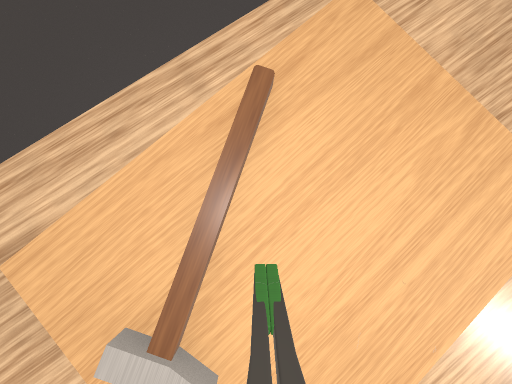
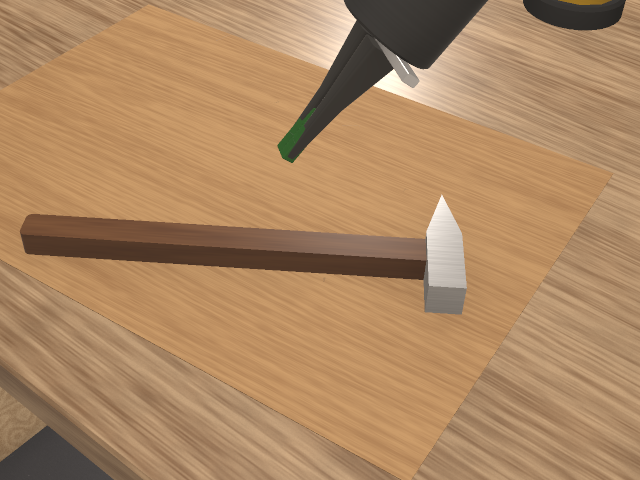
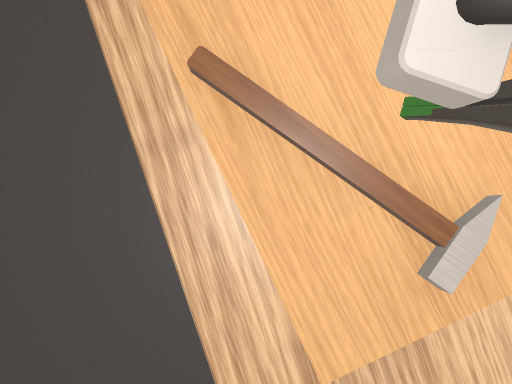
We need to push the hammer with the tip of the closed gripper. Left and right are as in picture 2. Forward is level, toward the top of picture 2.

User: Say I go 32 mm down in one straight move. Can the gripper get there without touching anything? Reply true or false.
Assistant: true
